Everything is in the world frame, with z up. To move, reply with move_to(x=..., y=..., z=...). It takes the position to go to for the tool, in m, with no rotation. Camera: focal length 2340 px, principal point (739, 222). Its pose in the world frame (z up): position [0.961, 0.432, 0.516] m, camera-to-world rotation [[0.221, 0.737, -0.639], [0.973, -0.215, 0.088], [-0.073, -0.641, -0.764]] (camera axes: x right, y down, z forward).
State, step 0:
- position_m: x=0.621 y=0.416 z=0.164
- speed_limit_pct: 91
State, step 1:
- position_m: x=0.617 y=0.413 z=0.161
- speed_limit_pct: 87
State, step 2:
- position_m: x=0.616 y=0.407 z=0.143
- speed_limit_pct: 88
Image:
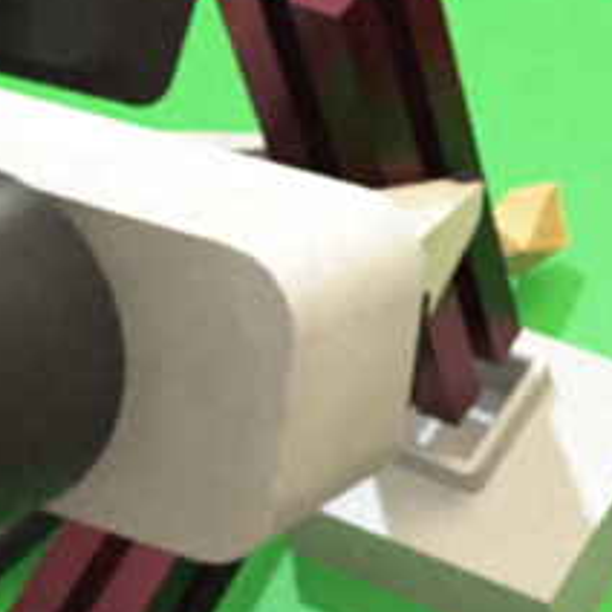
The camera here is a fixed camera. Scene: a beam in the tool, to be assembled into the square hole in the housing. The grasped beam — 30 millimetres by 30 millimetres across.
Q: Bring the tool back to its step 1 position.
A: move_to(x=0.617, y=0.413, z=0.161)
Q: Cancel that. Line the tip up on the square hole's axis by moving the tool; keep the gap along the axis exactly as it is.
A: move_to(x=0.618, y=0.407, z=0.143)
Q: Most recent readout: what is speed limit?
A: 88%
